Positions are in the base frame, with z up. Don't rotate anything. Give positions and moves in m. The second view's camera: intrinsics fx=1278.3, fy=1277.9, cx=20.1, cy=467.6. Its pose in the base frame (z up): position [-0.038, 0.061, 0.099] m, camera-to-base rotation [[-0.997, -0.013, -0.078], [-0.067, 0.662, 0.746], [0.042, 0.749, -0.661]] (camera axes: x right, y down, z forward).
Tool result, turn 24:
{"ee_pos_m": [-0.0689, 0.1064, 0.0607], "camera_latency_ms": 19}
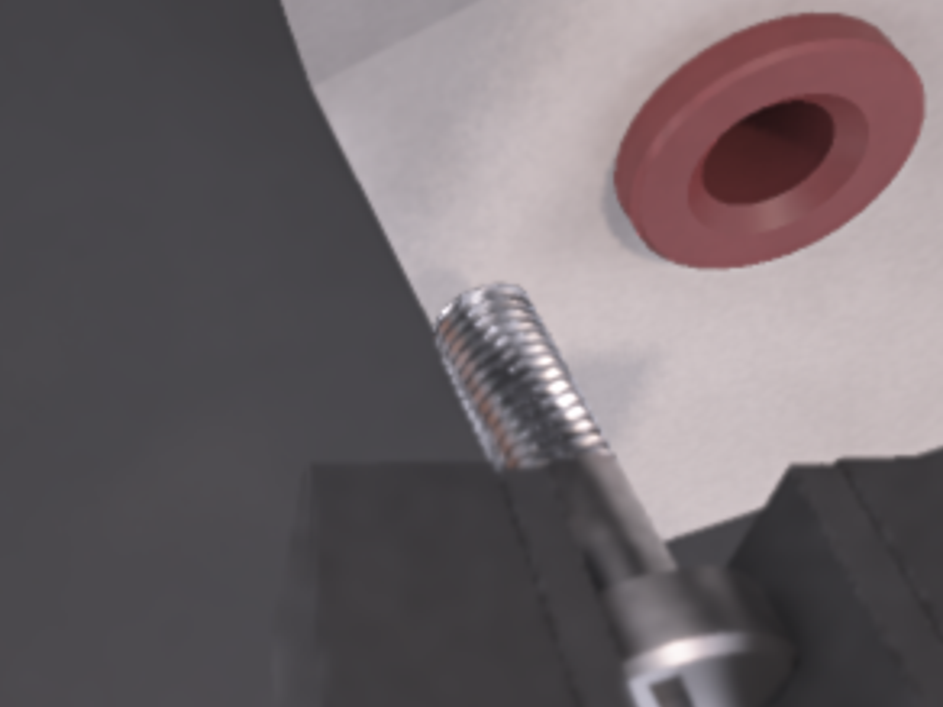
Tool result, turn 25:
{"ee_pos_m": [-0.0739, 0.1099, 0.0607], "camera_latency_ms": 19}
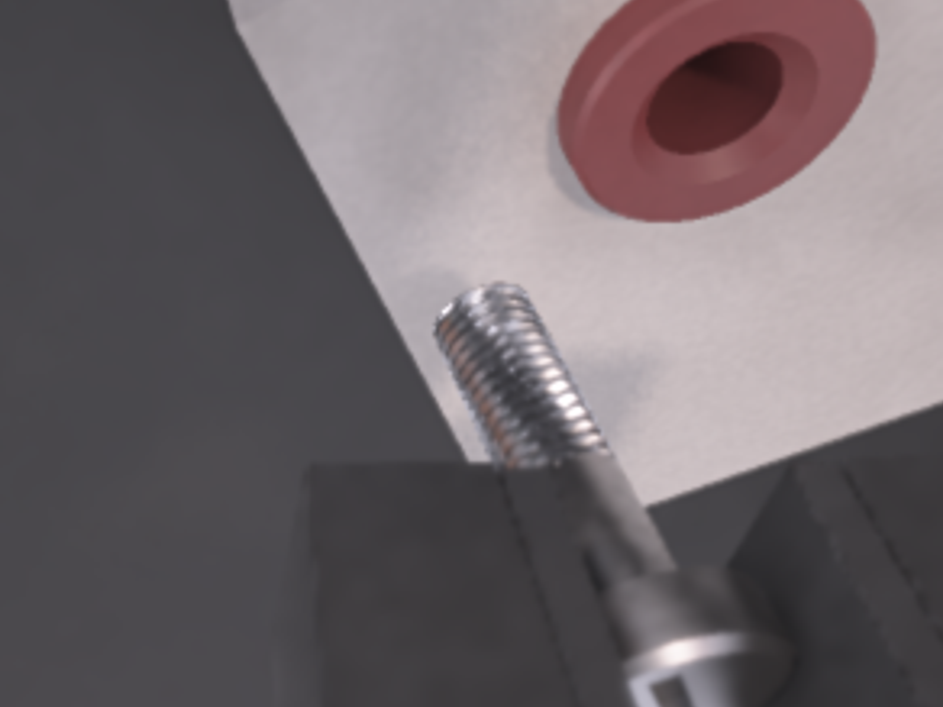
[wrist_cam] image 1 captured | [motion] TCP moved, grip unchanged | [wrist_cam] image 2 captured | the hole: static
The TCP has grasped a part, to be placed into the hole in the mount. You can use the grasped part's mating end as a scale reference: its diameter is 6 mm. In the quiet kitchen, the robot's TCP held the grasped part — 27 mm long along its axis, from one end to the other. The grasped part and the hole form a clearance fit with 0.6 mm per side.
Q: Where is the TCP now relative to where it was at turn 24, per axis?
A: [-0.0050, 0.0035, 0.0000]

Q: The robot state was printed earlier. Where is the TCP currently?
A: [-0.0739, 0.1099, 0.0607]

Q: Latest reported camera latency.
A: 19 ms
